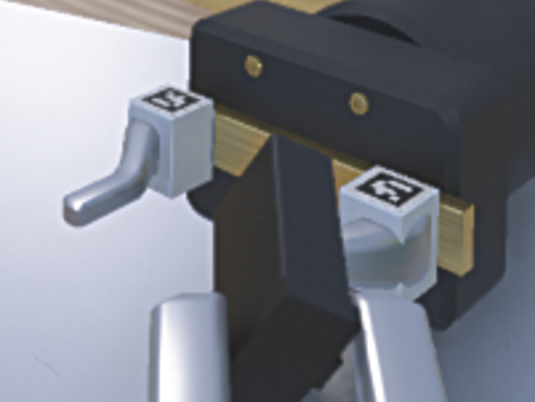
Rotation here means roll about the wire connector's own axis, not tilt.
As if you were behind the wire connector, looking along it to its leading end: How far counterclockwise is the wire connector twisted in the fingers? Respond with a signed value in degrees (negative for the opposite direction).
-28

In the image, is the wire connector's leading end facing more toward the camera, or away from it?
away

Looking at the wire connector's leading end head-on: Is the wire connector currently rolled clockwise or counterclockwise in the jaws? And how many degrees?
counterclockwise, 28°

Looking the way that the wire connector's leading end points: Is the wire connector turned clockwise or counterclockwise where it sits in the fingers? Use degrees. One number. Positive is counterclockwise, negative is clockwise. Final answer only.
-28

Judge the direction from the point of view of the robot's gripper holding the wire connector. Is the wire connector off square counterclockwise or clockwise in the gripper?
clockwise
